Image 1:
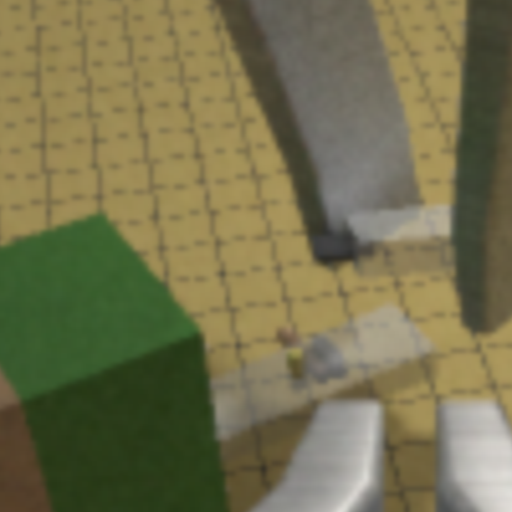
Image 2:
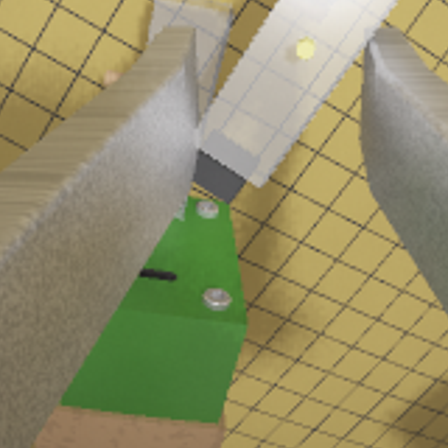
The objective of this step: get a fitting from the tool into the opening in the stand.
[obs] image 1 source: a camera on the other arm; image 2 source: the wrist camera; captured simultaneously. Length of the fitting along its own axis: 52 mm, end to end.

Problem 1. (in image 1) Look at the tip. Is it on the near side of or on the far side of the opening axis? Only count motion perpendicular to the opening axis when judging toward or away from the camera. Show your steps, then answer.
Image 1: tip at (312, 249), opening at (159, 327)
Image 2: tip at (206, 189), opening at (149, 273)
Let g be the gap along the axis, d the offset away from image 1's camera, and s the offset downward in image 1
s ≈ -2.7 mm
In image 1 it looks 25.9 mm out along the axis: 0.97 g - 0.26 d = 25.9
In image 2 it looks 6.3 mm across the axis (right is positive): -0.83 d + 0.56 s = 6.3
Solving: g = 24.2 mm, d = -9.4 mm
So: near side

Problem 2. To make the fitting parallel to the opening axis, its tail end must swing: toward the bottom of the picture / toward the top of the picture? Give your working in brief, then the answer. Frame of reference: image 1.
Tip at (312, 249)
10 mm back along its center line: (377, 244)
If it were straight, that would be at (368, 228)
The difference has a component of 17.5 px toward the bottom of the picture
At about 6.62 px/mm, that's 17.5 / 6.62 = 2.6 mm
Its tail end leans asin(2.6 / 10) = 15° that way, so its tip points toward the top of the picture
So: up

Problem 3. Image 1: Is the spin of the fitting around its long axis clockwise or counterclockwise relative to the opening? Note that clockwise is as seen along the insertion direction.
clockwise

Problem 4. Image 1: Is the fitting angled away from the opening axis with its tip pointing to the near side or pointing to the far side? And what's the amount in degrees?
far side, 14°
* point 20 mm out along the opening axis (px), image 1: (274, 282)
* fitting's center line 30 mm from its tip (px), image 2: (312, 35)
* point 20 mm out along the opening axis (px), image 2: (168, 182)
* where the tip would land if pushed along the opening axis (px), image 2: (180, 304)
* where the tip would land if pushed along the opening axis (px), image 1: (167, 304)
